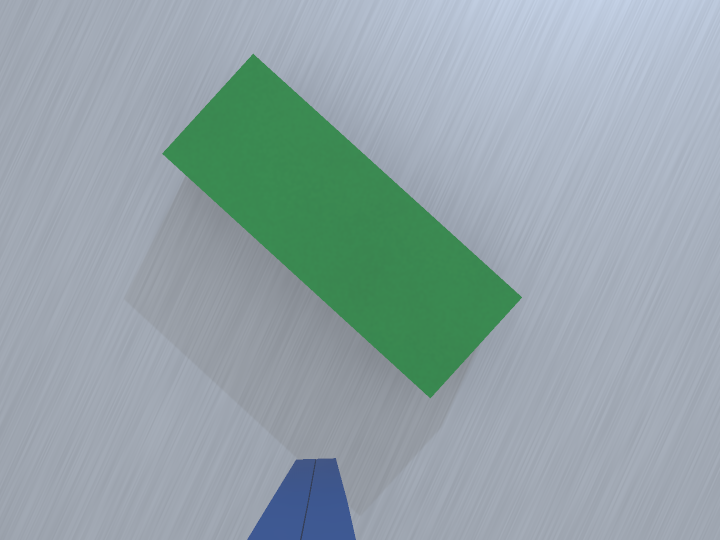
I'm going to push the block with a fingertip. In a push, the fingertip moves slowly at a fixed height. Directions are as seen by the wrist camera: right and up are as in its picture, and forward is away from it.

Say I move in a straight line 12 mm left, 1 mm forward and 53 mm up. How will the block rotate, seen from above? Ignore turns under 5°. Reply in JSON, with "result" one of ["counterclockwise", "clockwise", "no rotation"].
{"result": "clockwise"}
